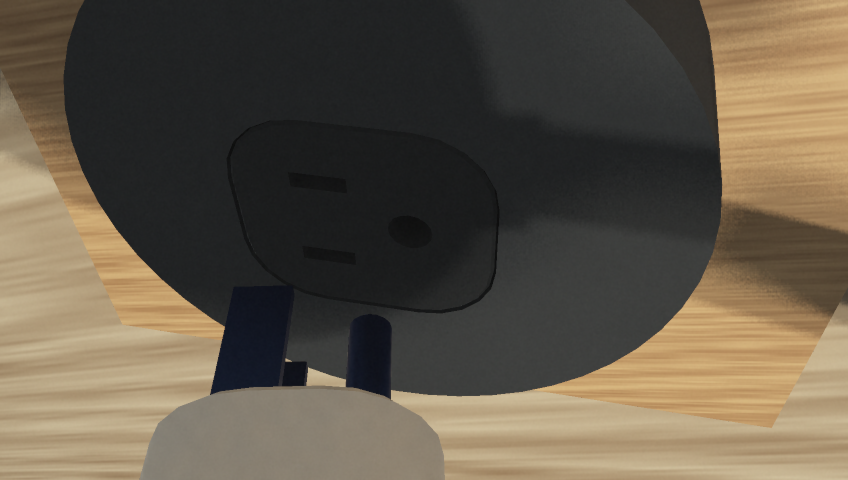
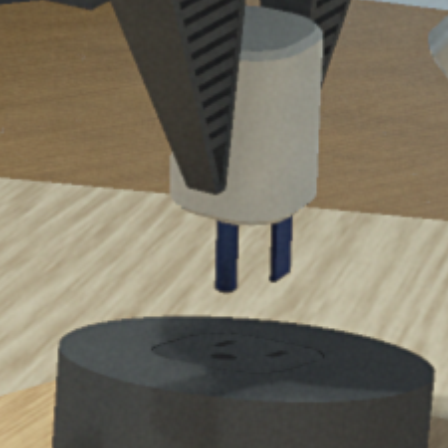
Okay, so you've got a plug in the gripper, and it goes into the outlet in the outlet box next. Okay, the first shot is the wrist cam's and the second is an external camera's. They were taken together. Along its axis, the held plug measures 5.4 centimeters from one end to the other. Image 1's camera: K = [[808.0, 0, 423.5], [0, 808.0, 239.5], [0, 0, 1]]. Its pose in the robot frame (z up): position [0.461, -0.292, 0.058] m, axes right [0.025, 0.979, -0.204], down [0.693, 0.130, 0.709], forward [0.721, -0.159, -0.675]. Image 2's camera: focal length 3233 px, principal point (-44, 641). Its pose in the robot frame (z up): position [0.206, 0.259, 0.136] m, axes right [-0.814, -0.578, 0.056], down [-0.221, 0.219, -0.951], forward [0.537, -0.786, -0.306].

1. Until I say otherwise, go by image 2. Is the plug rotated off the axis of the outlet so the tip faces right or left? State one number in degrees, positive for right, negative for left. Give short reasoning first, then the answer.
Tip at (240, 279)
50 mm back along its center line: (247, 49)
If it were straight, that would be at (261, 36)
The difference has a component of 12.6 px left
At about 5.01 px/mm, that's 12.6 / 5.01 = 2.5 mm
Its back end leans asin(2.5 / 50) = 3° that way, so its tip points right
Final answer: +3
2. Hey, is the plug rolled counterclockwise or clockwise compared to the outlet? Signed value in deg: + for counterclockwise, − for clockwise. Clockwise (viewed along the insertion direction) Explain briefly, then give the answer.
Across its tip, its midline runs from (211, 272) to (270, 287)
Matched to the outlet, that would run from (211, 272) to (270, 287)
So it's rolled about 0°
Final answer: 0
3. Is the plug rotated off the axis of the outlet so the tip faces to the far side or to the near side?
far side
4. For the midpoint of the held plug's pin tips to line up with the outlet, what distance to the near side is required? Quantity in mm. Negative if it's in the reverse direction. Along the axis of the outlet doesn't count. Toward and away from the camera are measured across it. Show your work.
Image 2: tip at (240, 279), outlet at (238, 352)
Image 1: tip at (318, 326), outlet at (363, 225)
Let g be the gap along the axis, d the offset away from image 2's camera, and s the offset to the right in image 2
s ≈ -0.8 mm
In image 2 it looks 14.9 mm out along the axis: 0.98 g + 0.21 d = 14.9
In image 1 it looks -0.9 mm across the axis (right is positive): -0.67 d - 0.74 s = -0.9
Solving: g = 14.7 mm, d = 2.2 mm
Final answer: +2.2
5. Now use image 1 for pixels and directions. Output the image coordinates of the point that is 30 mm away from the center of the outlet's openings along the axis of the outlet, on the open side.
(286, 438)
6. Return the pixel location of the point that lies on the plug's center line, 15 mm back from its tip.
(306, 440)
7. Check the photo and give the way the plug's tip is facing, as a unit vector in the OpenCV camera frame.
[-0.02, -0.67, 0.74]
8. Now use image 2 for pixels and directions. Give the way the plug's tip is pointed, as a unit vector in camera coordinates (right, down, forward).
[0.02, 0.86, 0.51]
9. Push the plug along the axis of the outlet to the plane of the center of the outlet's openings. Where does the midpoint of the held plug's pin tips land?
(234, 350)
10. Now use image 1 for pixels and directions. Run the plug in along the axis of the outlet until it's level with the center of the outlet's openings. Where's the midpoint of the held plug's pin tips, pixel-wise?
(353, 234)
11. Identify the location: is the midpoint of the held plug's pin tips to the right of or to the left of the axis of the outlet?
left
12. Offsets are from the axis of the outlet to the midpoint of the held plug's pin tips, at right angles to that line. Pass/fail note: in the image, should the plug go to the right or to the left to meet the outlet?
To the right
